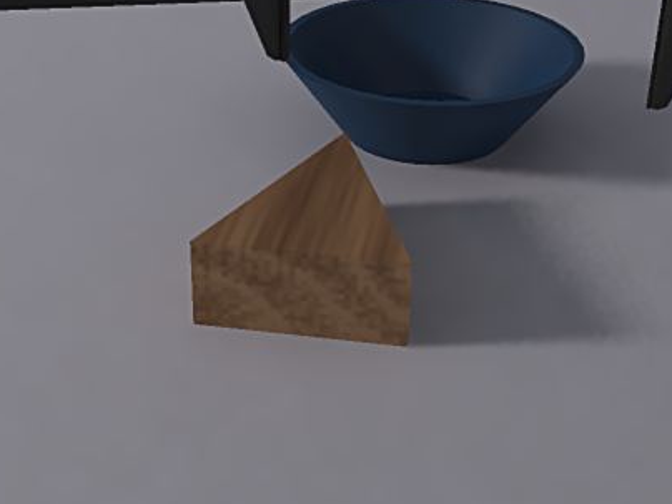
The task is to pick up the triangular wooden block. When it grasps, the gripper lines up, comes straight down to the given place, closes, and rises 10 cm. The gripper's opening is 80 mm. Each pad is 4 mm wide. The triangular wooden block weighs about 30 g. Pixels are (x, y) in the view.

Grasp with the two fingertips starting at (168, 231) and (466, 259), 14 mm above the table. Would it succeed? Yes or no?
Yes
